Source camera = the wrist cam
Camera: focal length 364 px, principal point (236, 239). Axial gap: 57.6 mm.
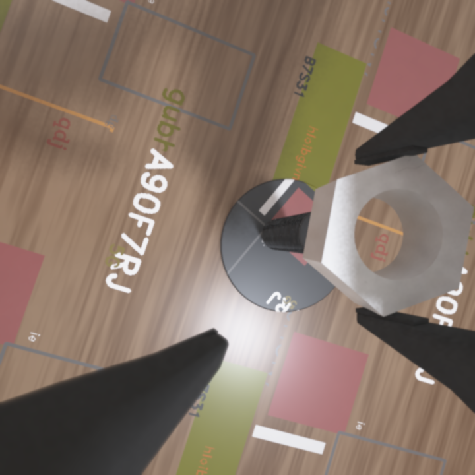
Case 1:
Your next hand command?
Tilt the grasped part's back end 5.0 deg away from the camera, pivoting on its leading end. Shift the grasped part 1.0 mm up in the image and 10.2 mm away from the camera. Then slide it straight on.

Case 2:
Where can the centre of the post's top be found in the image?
(320, 233)

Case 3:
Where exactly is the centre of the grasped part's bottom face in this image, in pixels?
(366, 234)

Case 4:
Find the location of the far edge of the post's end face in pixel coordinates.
(340, 232)

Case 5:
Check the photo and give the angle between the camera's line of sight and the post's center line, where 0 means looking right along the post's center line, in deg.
21.8

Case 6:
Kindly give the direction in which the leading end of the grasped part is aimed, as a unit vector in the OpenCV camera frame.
[-0.07, -0.01, 1.00]

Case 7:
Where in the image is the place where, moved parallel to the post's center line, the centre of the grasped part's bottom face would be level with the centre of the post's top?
(297, 235)
